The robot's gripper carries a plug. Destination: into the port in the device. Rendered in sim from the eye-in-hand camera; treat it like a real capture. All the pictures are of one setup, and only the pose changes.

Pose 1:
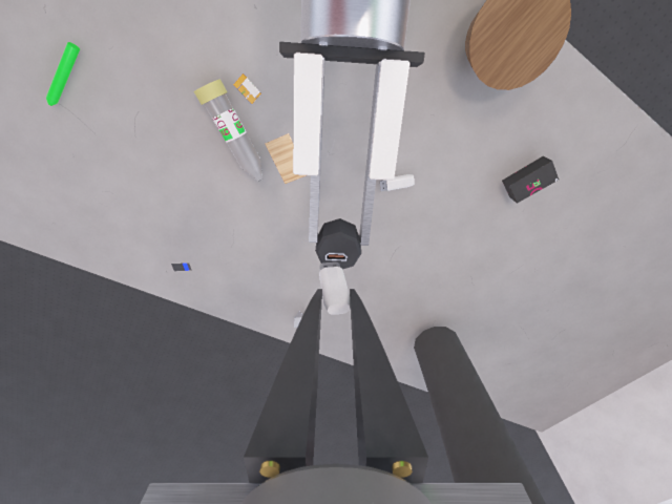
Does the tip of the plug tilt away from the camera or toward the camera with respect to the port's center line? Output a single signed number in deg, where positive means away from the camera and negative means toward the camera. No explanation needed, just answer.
-1.3

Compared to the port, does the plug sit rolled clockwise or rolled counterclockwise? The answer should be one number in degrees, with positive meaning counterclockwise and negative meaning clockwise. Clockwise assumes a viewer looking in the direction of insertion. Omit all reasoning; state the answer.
+3.6
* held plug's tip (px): [329, 264]
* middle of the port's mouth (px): [336, 256]

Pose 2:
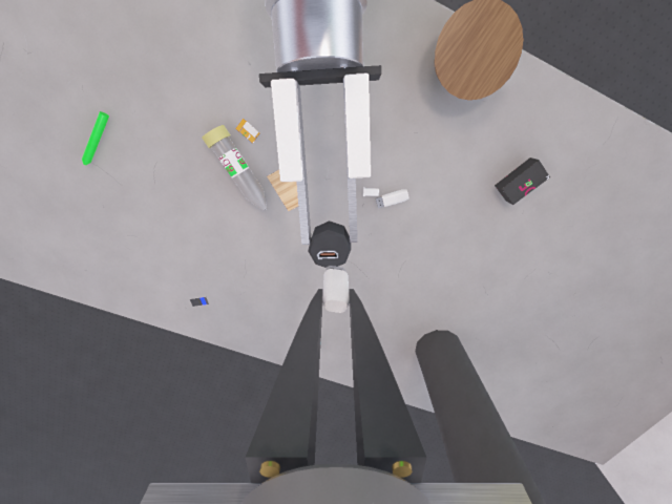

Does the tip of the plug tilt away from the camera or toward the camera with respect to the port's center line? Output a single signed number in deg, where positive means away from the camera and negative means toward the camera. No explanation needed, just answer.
-1.7

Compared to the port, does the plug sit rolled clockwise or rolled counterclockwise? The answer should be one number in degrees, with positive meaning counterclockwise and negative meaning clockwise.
-12.4
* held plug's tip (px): [335, 269]
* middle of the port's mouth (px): [327, 254]

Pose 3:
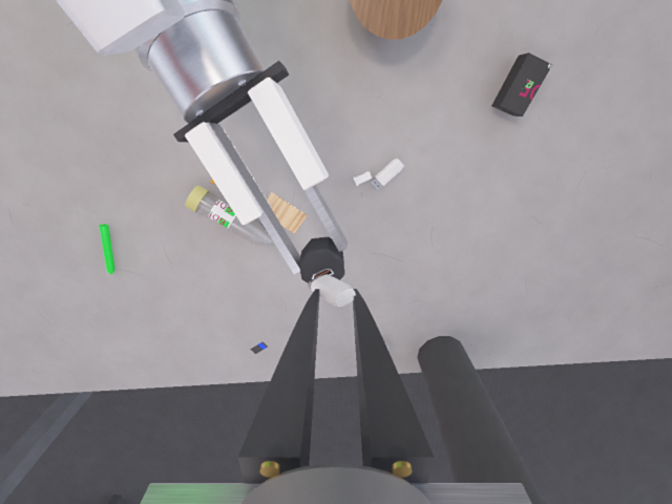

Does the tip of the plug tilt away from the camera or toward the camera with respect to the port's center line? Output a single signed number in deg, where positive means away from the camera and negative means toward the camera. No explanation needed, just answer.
+20.4

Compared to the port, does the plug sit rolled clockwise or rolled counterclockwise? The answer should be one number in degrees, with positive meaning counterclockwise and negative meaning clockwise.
-14.0
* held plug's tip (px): [316, 281]
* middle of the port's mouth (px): [322, 274]

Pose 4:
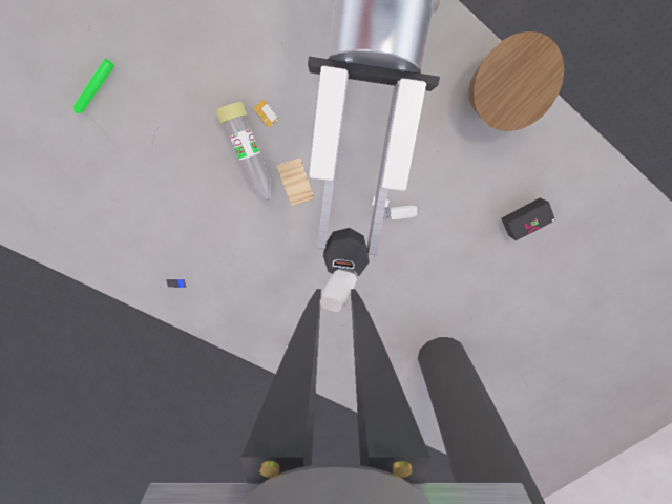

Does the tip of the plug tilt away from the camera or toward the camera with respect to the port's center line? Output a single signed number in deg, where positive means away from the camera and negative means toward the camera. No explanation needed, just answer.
+2.0

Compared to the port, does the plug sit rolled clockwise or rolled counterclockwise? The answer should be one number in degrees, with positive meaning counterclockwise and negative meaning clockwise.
-0.1
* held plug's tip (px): [347, 271]
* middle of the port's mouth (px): [343, 263]

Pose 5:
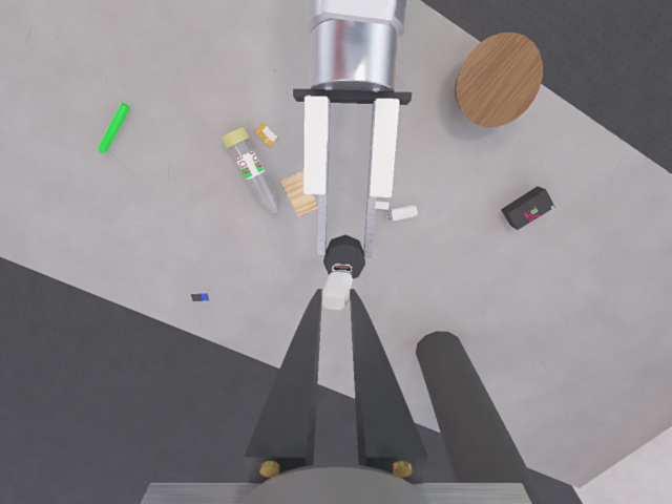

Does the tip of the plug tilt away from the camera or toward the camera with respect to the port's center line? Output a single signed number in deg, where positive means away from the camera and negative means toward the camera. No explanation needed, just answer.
+4.9

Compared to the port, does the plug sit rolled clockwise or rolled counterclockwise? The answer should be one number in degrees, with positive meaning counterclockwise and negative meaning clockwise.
+1.7
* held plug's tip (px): [341, 273]
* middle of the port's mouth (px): [342, 267]

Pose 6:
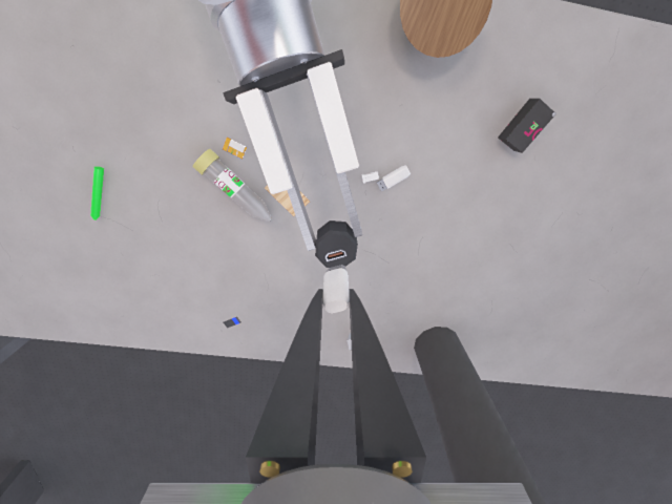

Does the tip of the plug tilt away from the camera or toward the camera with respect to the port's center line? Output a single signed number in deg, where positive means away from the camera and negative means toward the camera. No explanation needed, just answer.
+0.1

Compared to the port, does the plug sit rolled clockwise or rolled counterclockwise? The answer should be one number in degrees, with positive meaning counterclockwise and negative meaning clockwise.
0.0
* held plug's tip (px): [335, 268]
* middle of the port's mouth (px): [335, 255]

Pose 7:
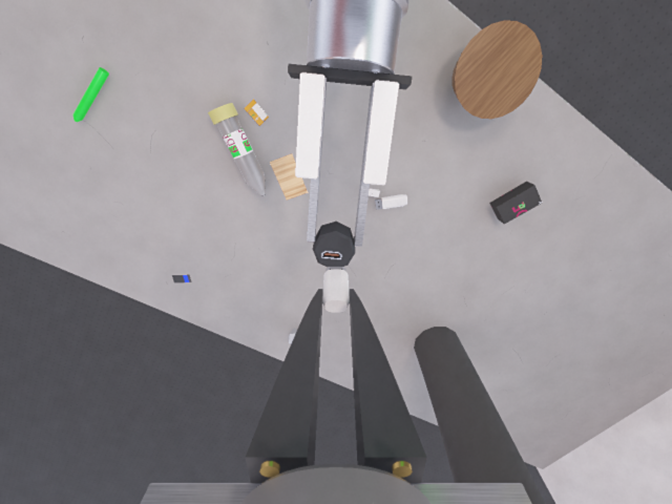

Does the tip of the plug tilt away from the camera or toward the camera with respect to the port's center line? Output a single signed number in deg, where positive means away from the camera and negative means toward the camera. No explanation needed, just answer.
+0.2

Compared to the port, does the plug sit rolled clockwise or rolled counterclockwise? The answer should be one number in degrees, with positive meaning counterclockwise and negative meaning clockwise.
+5.1
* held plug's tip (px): [335, 269]
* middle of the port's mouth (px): [331, 255]

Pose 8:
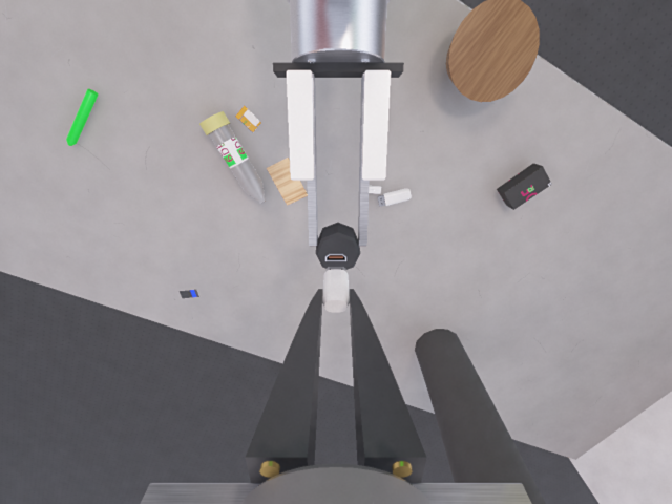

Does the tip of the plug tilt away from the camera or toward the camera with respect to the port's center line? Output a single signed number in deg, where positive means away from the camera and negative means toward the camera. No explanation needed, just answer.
0.0

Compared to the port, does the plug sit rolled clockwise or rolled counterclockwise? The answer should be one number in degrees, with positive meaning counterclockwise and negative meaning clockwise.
0.0
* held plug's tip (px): [335, 269]
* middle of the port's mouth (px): [336, 258]
